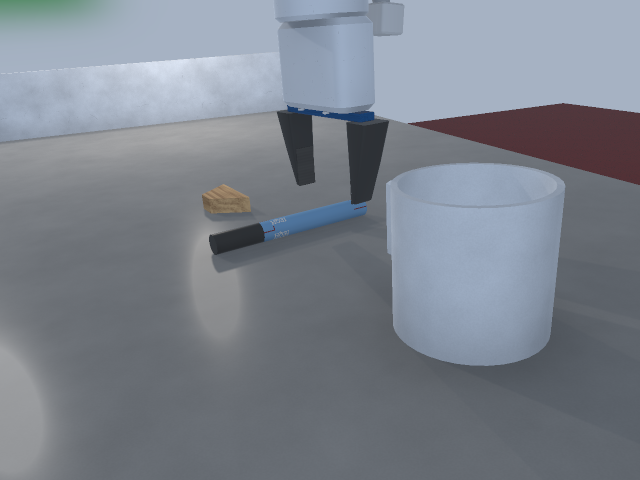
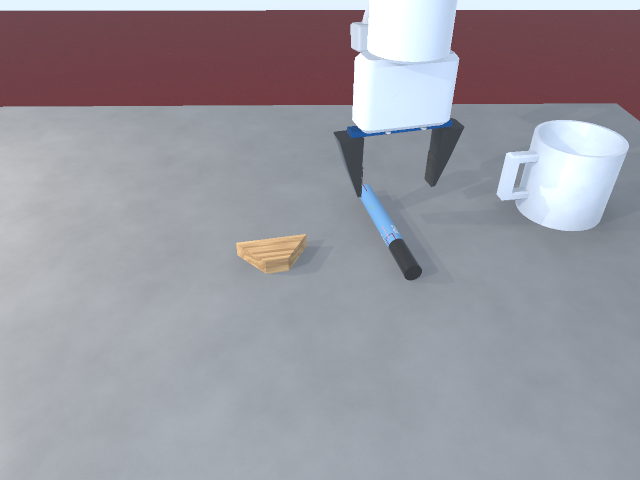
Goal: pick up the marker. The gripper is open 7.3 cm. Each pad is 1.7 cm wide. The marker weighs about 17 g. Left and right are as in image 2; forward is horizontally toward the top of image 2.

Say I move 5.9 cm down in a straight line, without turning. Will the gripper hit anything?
Yes.
